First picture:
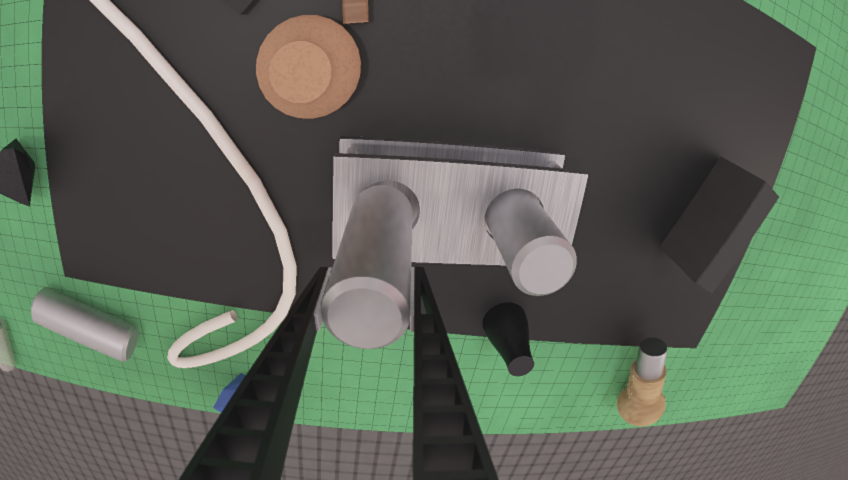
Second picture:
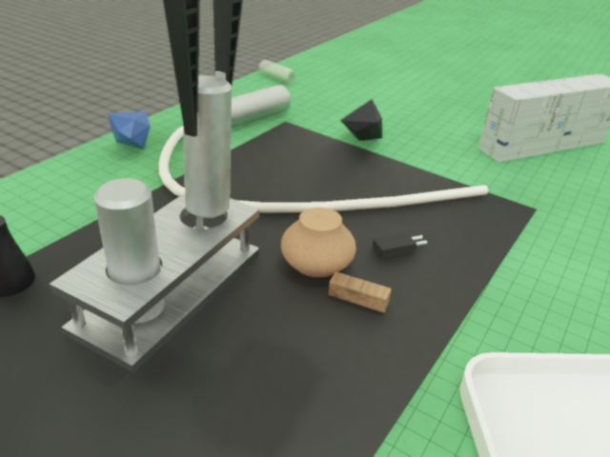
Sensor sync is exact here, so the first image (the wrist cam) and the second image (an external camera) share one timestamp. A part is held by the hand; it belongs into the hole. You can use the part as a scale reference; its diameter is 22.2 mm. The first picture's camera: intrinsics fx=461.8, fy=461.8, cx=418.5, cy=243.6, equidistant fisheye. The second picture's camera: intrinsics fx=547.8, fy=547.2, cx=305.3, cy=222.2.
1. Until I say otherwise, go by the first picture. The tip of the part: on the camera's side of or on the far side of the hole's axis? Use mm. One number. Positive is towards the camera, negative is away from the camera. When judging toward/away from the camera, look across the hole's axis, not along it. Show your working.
The first picture: tip at (382, 211), hole at (387, 211)
The second picture: tip at (207, 208), hole at (203, 215)
Let g be the gap along the axis, d the offset away from the first picture's camera, and s the offset to the right in the first picture
s ≈ -2.0 mm
In the first picture it looks 0.1 mm out along the axis: 0.4 g + 0.92 d + 0.01 s = 0.1
In the second picture it looks 3.1 mm out along the axis: 0.83 g + 0.32 d - 0.45 s = 3.1
Solving: g = 3.1 mm, d = -1.2 mm
Final answer: 1.2

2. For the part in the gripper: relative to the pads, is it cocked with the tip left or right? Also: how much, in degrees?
0°

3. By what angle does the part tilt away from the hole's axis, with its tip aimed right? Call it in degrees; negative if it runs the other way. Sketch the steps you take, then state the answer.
Tip at (382, 211)
50 mm back along its center line: (369, 285)
If it were straight, that would be at (383, 285)
The difference has a component of 13.1 px left
At about 3.69 px/mm, that's 13.1 / 3.69 = 3.6 mm
Its back end leans asin(3.6 / 50) = 4° that way, so its tip points right
Final answer: 4

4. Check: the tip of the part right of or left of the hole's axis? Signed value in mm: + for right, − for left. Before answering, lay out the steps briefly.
Tip at (382, 211), hole at (387, 211)
Gap along the axis ≈ 3.2 mm
Pushed straight in, it lands at (382, 208)
Its miss has a component of 5.2 px left
Scale that way ≈ 2.68 px/mm
Offset = 5.2 / 2.68 = 1.9 mm
Final answer: -1.9

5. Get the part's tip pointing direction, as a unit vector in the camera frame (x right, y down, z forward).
[0.00, -0.46, 0.89]

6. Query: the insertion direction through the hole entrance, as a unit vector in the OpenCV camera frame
[-0.07, -0.46, 0.88]

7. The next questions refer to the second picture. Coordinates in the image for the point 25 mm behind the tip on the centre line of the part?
(207, 164)

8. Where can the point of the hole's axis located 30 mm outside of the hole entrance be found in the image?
(200, 163)

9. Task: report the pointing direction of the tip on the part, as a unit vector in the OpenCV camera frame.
[-0.09, 0.85, 0.51]

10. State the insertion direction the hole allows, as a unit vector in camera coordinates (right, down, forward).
[-0.06, 0.82, 0.57]

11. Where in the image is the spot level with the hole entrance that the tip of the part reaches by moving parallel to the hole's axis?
(208, 214)

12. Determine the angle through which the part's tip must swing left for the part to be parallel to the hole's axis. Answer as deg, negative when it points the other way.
-2

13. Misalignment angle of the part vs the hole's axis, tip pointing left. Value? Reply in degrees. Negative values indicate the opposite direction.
2
